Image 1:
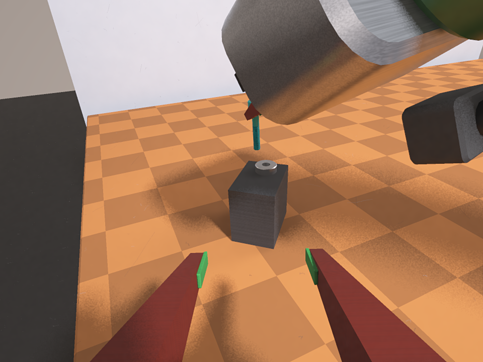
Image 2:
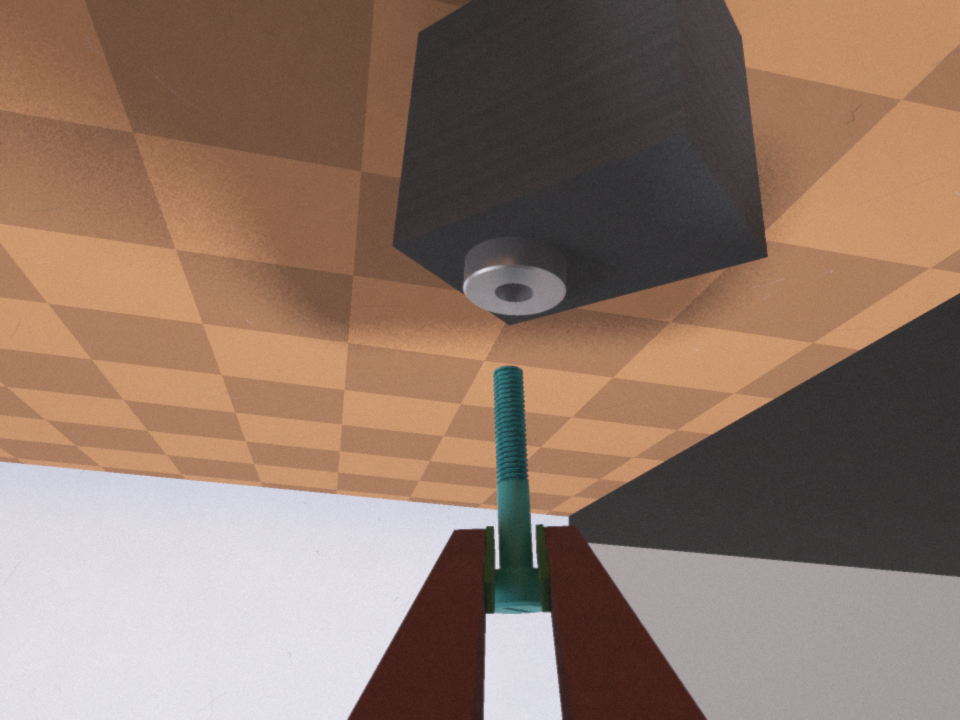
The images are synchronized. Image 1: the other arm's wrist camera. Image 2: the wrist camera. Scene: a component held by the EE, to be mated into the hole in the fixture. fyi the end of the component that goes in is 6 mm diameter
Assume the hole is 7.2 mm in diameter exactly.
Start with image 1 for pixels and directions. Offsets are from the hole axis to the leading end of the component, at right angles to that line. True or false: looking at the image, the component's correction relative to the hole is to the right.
True
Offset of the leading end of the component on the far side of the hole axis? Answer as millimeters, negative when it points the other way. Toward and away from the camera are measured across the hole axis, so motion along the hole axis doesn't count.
10.2
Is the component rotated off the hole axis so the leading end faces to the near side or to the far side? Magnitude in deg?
5° to the far side
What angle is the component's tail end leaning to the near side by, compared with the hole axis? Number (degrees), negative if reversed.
5
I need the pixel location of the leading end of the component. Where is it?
[257, 148]
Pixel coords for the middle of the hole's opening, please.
[266, 164]
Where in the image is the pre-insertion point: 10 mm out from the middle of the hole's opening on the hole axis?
[266, 153]
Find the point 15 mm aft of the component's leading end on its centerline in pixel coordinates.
[256, 133]
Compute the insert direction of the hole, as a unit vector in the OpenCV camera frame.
[0.04, 0.87, 0.49]
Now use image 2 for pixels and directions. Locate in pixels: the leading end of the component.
[508, 371]
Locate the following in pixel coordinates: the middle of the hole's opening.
[514, 292]
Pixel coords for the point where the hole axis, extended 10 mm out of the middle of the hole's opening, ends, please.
[512, 342]
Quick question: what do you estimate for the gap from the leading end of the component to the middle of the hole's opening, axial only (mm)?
10.2
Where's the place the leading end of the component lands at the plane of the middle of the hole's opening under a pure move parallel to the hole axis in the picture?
[510, 323]
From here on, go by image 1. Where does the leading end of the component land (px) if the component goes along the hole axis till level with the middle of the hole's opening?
[257, 159]
